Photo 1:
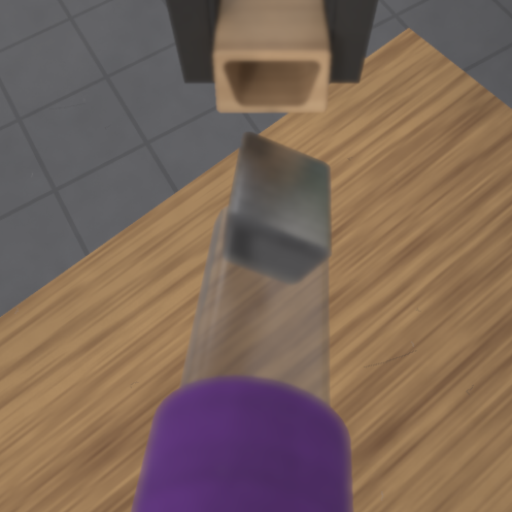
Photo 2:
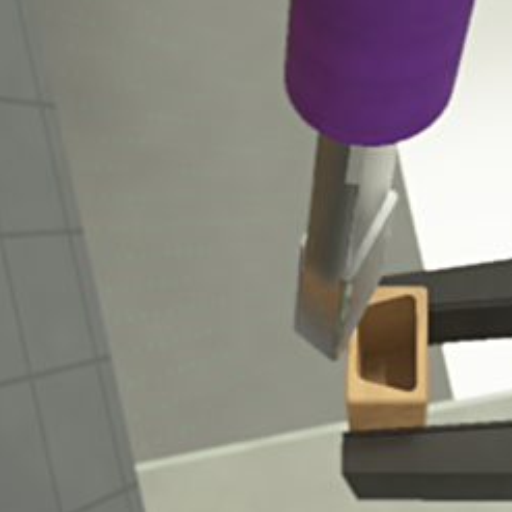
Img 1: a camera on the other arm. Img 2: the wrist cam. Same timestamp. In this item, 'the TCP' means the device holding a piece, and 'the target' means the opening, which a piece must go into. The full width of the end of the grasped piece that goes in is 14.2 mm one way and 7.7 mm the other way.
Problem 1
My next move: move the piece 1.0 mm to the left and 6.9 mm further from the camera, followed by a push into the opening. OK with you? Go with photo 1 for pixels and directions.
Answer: No. That move goes the wrong way. Swing the piece's rear end 3° to the right and 7° further from the camera, pivoting on its tip. Roll it 23° anticlockwise, as seen from its rear end. Shift the piece 1.0 mm to the left and 6.9 mm nearer to the camera. Then guide it straight in.
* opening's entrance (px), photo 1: [271, 84]
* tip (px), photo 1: [278, 166]
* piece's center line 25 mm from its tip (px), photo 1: [267, 275]
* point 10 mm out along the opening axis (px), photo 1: [271, 121]
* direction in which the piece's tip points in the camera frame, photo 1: [0.06, -0.59, 0.81]
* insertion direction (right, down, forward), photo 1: [0.00, -0.69, 0.73]
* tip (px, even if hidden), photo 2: [332, 310]
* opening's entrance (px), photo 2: [386, 342]
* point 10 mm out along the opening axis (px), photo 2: [385, 309]
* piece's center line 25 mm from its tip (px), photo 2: [349, 203]
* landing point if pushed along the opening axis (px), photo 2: [337, 349]
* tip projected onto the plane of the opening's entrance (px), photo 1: [278, 120]
